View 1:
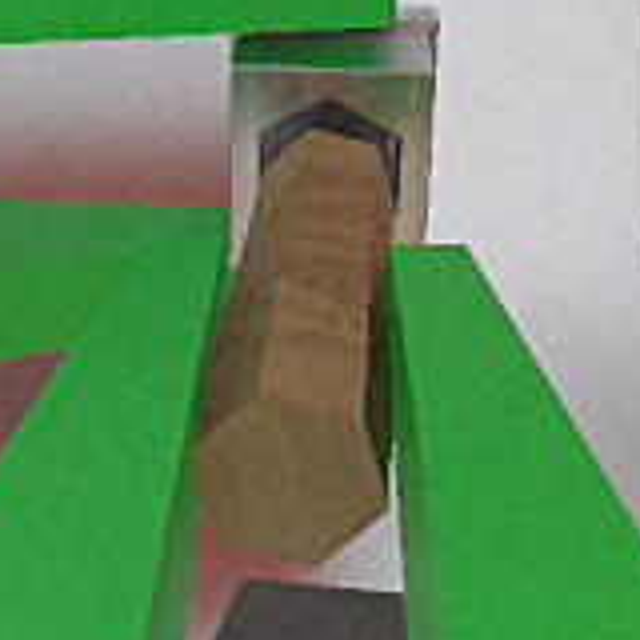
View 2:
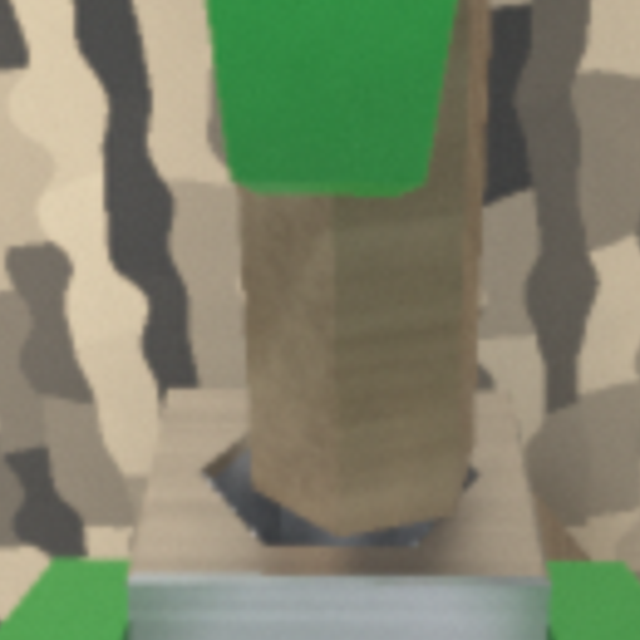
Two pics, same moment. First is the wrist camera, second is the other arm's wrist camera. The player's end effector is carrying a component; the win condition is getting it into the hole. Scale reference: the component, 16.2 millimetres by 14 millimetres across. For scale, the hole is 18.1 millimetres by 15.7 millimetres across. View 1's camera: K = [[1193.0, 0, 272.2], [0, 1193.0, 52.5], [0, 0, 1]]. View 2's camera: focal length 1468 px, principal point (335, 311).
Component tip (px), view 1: (328, 189)
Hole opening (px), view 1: (328, 174)
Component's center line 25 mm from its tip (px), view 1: (314, 289)
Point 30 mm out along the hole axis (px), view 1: (322, 301)
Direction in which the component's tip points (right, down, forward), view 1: [0.10, -0.29, 0.95]
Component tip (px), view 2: (365, 467)
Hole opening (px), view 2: (339, 473)
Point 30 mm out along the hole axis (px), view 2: (342, 58)
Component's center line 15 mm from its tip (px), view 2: (364, 277)
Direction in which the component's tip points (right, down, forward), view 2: [0.01, 0.87, 0.49]
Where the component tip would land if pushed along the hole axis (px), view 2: (365, 472)
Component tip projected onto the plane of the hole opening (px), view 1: (328, 187)
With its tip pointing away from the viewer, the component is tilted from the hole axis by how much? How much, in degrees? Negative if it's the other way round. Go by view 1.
1.0
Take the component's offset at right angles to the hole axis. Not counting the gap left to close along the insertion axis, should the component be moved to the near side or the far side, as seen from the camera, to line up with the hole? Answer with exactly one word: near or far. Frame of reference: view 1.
near
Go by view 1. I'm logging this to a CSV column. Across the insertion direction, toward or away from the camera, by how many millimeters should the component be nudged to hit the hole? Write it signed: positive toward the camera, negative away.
1.8
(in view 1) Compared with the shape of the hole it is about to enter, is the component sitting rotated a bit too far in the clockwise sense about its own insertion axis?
No
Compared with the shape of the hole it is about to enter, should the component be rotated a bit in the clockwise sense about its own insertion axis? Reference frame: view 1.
Yes
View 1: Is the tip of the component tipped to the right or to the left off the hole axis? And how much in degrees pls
Right, 2.1°
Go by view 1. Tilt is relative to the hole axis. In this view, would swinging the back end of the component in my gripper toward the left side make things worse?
Yes
